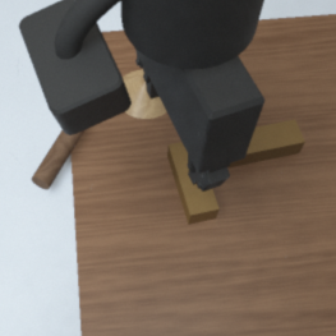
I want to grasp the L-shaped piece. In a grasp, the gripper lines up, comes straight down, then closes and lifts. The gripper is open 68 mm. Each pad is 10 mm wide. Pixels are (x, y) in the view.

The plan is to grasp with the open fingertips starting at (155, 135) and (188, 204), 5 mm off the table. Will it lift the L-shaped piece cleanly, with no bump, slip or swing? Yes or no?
No
